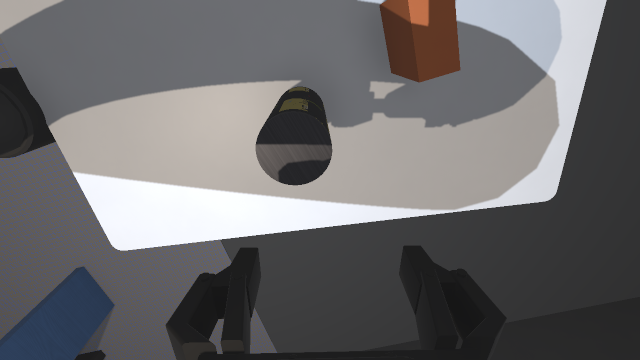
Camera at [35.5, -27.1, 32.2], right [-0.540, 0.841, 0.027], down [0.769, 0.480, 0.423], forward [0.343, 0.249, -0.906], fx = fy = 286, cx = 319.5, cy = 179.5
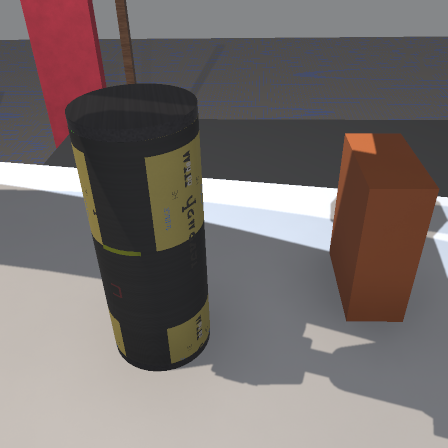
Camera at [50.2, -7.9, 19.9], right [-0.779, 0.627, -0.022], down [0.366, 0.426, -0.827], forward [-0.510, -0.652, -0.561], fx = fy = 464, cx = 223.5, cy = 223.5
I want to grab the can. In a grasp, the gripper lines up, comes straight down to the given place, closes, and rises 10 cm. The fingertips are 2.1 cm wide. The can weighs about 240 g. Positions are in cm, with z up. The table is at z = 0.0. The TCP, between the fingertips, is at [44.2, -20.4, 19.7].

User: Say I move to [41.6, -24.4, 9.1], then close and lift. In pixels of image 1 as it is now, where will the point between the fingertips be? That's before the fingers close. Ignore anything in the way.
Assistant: [299, 134]

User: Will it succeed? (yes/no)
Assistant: yes

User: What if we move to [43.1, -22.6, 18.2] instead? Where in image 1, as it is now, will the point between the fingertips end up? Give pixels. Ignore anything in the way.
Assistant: [308, 216]

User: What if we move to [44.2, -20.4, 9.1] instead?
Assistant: [323, 181]
